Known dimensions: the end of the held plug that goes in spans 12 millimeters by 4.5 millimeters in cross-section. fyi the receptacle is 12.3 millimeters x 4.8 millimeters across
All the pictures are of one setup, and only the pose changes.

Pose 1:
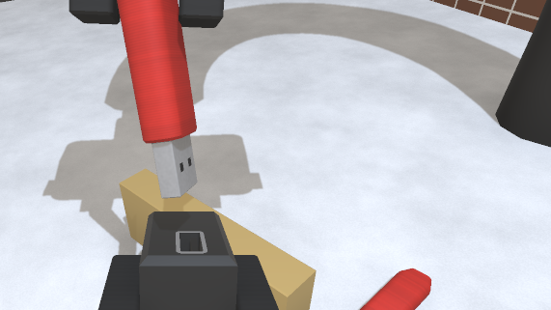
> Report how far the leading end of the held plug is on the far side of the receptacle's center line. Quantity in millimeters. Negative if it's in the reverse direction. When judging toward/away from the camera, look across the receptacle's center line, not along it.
2
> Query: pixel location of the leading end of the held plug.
(180, 190)

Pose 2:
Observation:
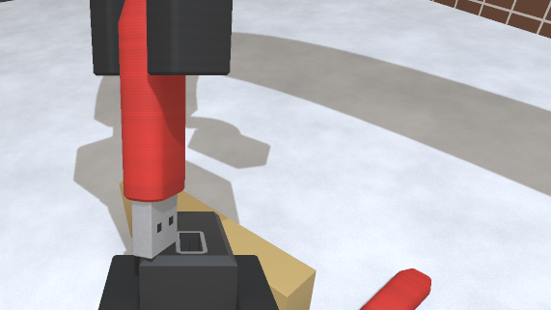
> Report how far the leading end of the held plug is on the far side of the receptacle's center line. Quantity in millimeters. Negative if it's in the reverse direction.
-4
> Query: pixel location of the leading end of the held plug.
(156, 248)

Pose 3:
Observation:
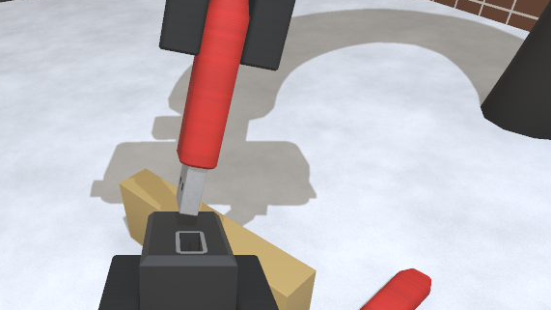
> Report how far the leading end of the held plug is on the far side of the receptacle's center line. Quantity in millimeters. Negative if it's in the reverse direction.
13
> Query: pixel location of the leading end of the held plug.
(186, 206)

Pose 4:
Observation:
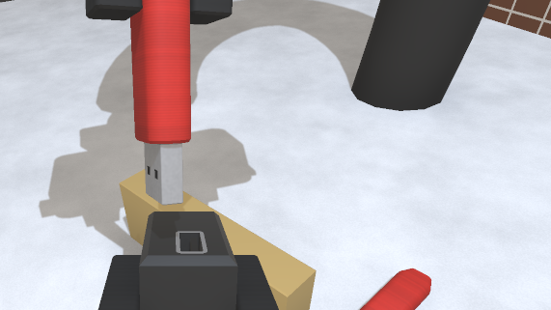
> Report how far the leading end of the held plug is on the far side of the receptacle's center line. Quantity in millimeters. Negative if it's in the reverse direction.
-3
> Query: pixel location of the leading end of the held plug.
(163, 198)
